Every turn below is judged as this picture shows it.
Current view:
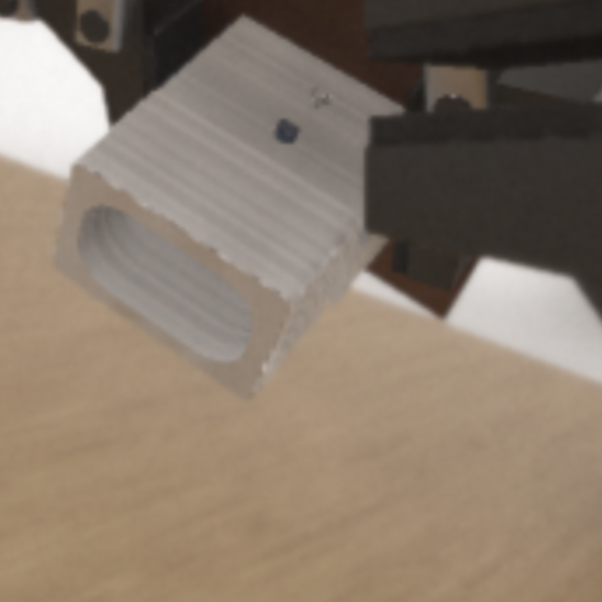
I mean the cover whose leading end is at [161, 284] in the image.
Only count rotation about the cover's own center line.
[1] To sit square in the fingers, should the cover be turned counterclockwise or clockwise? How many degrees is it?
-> counterclockwise, 18°
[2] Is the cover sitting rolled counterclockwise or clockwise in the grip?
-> clockwise
